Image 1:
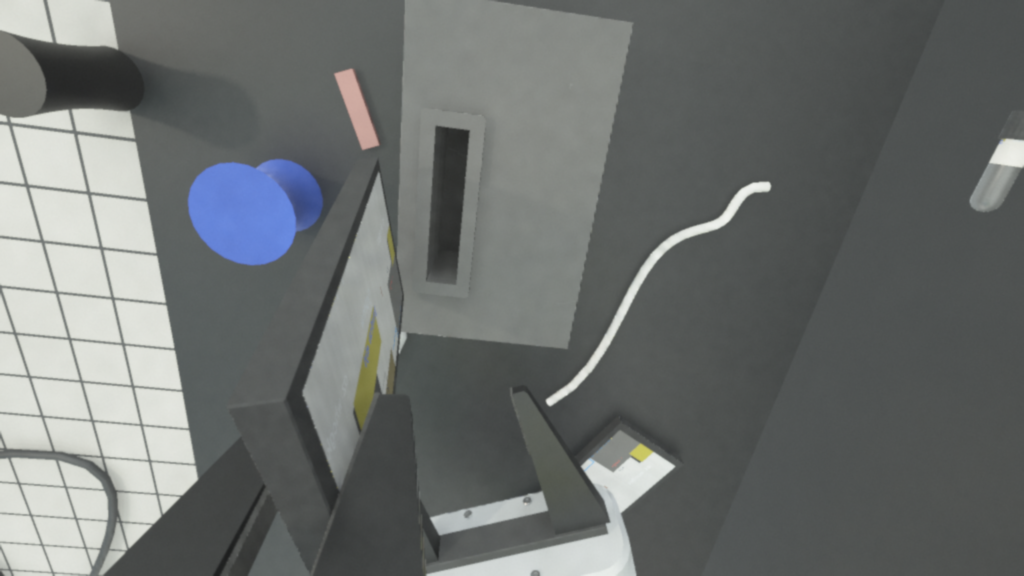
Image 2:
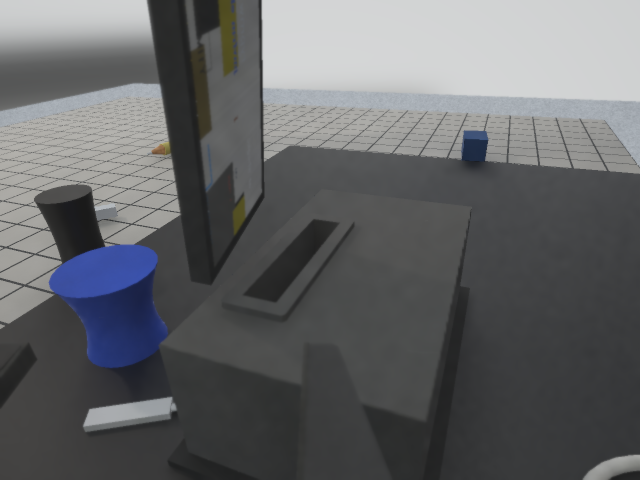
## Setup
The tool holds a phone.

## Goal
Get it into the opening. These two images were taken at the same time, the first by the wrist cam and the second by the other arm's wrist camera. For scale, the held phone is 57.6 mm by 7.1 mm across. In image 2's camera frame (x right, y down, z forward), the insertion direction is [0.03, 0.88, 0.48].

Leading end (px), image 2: (232, 234)
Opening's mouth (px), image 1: (446, 210)
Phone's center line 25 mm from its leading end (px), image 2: (228, 177)

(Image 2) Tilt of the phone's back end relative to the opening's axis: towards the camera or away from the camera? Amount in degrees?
10.0° towards
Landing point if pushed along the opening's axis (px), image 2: (235, 255)
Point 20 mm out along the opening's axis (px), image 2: (294, 207)
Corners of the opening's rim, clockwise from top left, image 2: (313, 218), (340, 222), (276, 302), (242, 295)
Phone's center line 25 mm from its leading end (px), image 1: (376, 262)
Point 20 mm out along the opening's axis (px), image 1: (440, 223)
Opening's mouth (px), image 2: (297, 253)

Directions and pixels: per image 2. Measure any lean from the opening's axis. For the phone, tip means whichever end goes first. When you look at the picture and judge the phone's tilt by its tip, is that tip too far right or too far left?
The tip is too far left.

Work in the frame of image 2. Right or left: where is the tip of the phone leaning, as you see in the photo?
left
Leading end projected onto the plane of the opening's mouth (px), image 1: (388, 226)

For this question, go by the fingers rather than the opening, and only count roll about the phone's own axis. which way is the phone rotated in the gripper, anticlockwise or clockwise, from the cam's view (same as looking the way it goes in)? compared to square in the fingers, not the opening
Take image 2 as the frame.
anticlockwise
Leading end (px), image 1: (382, 233)

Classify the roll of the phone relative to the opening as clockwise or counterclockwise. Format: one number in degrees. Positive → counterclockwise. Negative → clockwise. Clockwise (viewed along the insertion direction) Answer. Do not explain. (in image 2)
10.2

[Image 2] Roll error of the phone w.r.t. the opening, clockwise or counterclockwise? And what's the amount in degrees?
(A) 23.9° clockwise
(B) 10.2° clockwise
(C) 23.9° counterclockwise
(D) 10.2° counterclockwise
D

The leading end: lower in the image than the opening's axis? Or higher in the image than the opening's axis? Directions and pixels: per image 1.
Lower
